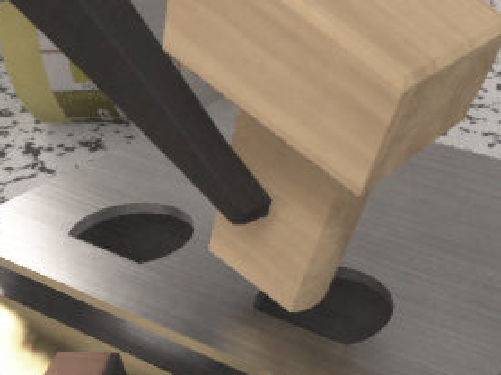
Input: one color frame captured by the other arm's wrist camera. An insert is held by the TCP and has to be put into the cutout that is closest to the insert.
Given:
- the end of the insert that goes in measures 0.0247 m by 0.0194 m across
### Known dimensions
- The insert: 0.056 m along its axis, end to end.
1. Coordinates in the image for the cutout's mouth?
[323, 304]
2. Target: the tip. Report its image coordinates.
[269, 269]
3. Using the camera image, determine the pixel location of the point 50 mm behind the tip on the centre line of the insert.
[350, 18]
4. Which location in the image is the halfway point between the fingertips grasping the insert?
[321, 186]
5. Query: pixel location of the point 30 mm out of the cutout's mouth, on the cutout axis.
[318, 154]
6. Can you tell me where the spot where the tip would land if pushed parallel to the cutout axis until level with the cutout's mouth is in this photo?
[271, 287]
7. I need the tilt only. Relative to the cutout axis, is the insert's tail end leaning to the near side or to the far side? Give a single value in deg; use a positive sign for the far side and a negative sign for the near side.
-13
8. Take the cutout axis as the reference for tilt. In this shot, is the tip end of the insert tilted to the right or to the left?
It's tilted to the left.
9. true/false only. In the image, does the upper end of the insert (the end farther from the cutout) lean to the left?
false
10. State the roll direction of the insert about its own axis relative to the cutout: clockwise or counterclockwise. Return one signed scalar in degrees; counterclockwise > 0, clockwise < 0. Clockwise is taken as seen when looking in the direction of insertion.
0
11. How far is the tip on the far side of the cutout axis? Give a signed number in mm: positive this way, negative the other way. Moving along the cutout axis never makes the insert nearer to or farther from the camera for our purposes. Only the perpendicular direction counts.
6.9
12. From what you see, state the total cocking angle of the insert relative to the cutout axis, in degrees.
22°
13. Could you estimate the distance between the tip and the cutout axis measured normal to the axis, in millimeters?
12.4 mm
